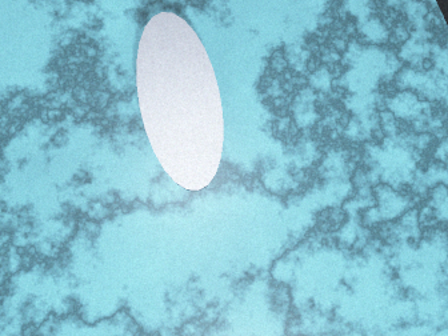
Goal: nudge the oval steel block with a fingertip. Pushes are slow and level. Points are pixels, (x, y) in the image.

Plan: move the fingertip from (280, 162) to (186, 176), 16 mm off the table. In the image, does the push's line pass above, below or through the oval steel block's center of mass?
Below it

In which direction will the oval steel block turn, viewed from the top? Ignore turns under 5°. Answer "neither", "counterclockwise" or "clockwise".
clockwise
